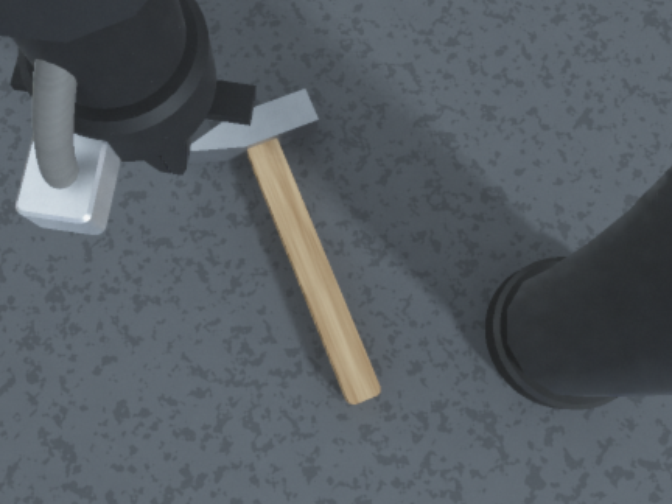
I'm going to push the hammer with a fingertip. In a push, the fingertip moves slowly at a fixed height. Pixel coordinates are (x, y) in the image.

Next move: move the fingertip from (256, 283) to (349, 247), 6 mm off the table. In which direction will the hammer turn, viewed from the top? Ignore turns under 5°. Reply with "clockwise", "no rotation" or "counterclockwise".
counterclockwise
